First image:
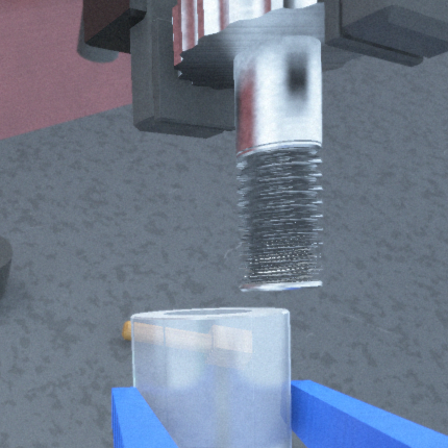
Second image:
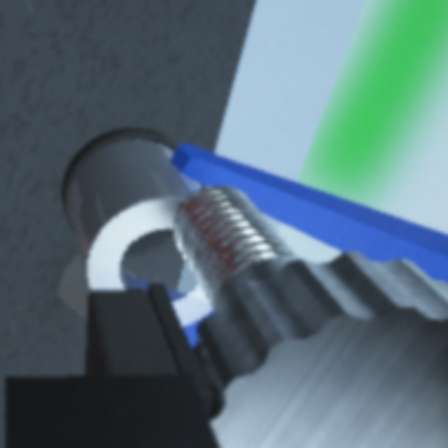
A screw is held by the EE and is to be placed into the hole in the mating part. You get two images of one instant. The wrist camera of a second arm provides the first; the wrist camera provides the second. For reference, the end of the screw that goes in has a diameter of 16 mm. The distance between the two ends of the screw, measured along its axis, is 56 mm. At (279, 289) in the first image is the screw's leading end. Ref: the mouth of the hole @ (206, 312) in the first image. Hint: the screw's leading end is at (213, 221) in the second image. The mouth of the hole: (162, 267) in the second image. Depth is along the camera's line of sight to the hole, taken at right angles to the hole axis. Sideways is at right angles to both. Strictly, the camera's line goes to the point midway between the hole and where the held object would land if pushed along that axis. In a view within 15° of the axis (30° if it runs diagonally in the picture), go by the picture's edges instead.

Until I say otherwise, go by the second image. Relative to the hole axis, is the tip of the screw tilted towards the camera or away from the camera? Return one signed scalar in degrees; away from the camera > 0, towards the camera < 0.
0

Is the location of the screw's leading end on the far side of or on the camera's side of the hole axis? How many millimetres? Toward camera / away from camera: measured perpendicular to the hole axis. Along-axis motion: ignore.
6.7 mm to the camera's side

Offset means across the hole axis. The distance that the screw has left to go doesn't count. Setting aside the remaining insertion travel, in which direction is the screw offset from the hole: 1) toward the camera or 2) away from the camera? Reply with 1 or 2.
1

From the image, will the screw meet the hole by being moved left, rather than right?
Yes
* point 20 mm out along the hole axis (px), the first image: (204, 212)
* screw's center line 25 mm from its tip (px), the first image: (277, 161)
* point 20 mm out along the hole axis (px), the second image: (189, 327)
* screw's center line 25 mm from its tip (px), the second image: (262, 295)
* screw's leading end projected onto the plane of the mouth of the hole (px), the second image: (207, 212)
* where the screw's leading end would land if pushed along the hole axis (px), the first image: (280, 308)

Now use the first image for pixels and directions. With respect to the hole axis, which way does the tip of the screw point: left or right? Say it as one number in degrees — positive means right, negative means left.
0
